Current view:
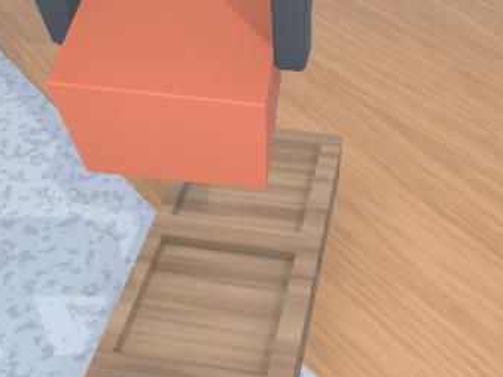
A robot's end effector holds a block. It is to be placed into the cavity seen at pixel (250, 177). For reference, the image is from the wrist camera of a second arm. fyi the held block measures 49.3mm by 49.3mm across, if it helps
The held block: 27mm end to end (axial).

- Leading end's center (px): [192, 118]
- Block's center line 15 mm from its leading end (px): [184, 70]
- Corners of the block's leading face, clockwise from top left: [127, 54], [282, 71], [266, 190], [87, 172]
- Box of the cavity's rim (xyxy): [170, 129, 321, 232]
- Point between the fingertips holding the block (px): [182, 49]
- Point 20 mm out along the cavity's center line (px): [245, 133]
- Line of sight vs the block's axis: 49.9°
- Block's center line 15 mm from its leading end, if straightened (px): [181, 67]
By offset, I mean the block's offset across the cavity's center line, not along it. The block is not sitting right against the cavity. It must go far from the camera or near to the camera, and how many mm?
Far from the camera, by 21 mm.
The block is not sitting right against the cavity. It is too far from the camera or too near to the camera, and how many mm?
Too near to the camera, by 21 mm.
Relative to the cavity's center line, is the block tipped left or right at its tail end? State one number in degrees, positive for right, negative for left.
2.2
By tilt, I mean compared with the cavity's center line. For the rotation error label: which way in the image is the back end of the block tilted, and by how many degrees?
Right, 2.2°
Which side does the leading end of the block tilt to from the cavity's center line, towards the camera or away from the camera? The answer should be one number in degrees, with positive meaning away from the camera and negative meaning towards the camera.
5.5
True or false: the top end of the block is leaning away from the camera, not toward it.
False
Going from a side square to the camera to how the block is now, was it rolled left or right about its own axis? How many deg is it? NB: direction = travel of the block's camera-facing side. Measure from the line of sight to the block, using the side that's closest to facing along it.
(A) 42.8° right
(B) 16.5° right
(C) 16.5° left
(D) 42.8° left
C
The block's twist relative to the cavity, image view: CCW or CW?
CCW
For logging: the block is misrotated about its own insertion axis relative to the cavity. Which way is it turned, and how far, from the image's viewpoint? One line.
counterclockwise 6.2 degrees
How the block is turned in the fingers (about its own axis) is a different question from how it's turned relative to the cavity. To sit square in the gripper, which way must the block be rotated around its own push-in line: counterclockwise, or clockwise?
It must be rotated clockwise, by 6.1 degrees.
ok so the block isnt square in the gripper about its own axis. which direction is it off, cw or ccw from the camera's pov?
ccw
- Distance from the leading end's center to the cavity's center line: 27 mm
